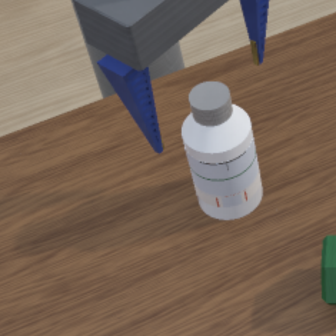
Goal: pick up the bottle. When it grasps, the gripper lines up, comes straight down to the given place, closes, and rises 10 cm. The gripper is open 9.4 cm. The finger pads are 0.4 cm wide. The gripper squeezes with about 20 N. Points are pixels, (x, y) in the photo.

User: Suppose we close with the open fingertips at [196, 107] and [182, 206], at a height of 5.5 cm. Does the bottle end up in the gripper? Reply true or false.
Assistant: false
